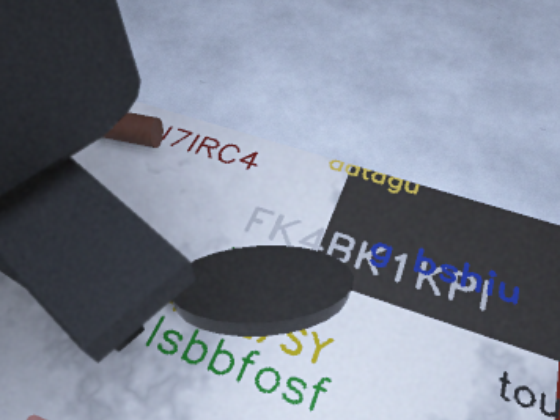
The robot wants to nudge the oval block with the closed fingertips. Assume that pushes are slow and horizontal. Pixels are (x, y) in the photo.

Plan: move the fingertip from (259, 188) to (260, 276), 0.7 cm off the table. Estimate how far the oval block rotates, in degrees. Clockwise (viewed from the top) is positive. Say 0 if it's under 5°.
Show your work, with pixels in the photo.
In the photo, it goes mostly down.
The center of mass is at (261, 290).
The push's line passes through the center of mass.
Pushing down, through the center of mass, slides it with almost no turn.
Answer: 0
